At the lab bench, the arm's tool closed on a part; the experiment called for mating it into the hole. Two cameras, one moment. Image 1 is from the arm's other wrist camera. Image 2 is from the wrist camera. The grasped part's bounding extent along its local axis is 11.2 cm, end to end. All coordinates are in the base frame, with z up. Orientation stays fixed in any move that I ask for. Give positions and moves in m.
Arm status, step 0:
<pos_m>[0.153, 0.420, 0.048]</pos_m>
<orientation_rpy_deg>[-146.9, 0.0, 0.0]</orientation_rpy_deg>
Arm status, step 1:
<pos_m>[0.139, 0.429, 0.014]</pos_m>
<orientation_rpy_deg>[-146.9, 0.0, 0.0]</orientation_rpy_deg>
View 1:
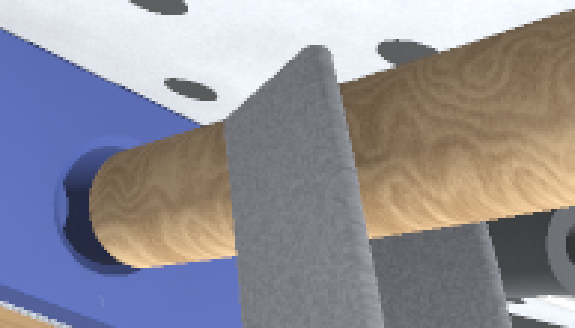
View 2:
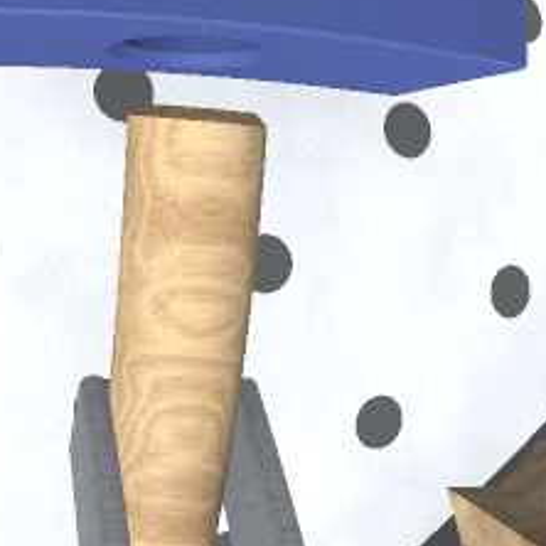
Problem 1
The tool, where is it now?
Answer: [0.139, 0.429, 0.014]

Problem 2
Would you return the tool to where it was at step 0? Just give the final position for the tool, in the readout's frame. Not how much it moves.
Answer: [0.153, 0.420, 0.048]

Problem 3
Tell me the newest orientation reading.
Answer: [-146.9, 0.0, 0.0]
